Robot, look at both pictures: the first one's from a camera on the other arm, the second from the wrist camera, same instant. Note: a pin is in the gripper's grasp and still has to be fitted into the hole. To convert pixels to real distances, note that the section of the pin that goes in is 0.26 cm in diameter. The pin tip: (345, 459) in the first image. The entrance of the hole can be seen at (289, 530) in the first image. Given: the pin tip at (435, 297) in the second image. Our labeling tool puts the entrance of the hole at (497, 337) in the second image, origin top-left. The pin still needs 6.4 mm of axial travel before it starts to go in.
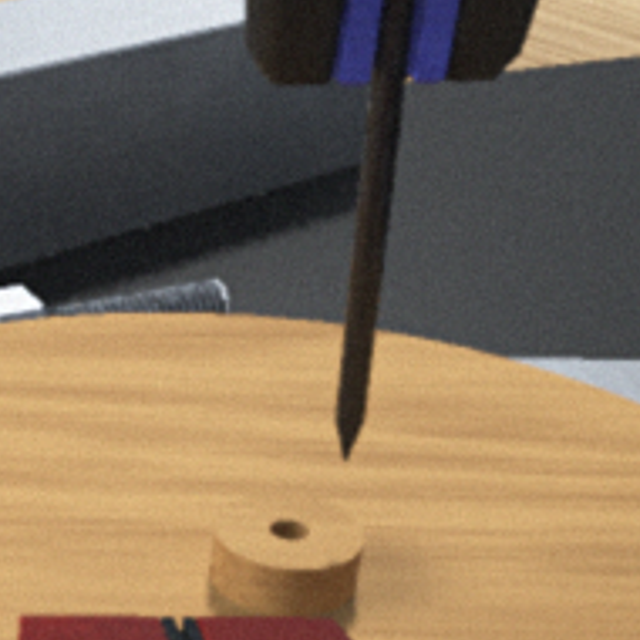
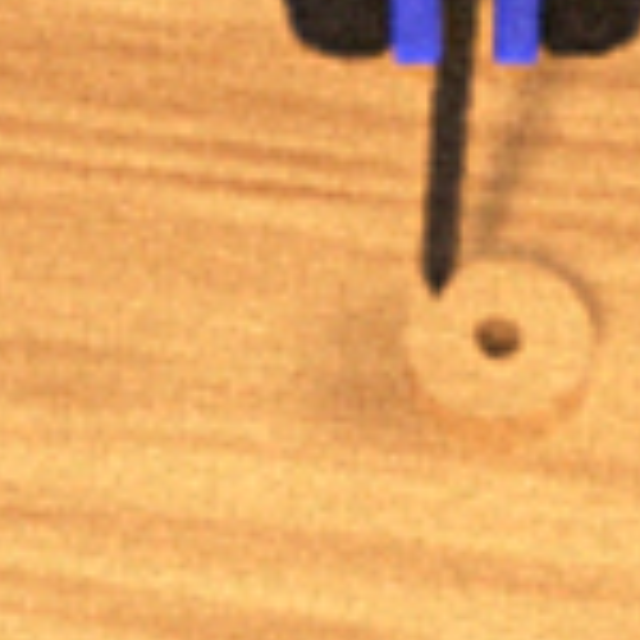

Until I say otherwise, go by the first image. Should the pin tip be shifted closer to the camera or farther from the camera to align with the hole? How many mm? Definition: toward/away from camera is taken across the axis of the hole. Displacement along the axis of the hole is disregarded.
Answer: Closer, 2 mm
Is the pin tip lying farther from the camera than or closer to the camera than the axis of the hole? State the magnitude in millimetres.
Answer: Farther, 2 mm
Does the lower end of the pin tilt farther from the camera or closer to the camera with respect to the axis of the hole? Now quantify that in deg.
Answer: Farther, 1 degree
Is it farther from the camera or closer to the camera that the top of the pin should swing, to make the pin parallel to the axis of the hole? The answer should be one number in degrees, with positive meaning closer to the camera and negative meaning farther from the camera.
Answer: -1
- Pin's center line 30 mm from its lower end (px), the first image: (385, 104)
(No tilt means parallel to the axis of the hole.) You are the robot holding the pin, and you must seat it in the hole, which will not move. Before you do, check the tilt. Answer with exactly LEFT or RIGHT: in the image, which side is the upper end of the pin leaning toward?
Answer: LEFT
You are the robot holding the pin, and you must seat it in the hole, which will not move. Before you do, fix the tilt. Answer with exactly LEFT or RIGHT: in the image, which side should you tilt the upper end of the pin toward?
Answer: RIGHT
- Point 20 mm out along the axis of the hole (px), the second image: (501, 174)
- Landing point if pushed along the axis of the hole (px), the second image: (436, 346)
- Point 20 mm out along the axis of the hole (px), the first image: (321, 316)
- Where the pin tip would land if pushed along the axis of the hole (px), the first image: (334, 523)
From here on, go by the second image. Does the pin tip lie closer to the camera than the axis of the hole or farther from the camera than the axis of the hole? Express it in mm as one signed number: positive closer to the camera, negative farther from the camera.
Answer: 1
